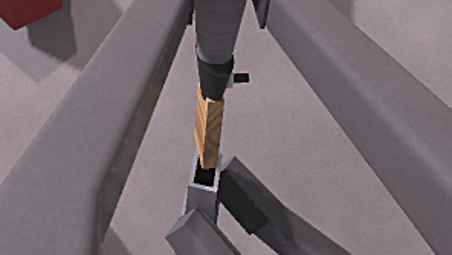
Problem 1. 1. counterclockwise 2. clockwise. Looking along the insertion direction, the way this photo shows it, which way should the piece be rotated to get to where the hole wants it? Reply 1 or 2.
2
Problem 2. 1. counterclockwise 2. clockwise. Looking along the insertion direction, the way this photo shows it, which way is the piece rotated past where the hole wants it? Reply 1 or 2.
1
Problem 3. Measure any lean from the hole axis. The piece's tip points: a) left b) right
b
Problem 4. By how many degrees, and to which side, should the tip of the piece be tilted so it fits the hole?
1.6° to the left
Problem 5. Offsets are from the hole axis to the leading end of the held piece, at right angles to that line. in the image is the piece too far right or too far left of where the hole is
too far left
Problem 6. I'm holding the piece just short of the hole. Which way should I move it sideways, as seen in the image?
Right.
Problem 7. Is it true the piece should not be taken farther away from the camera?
No
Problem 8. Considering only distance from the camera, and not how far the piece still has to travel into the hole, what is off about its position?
It is too close to the camera
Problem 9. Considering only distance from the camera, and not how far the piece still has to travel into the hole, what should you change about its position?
Move it farther from the camera
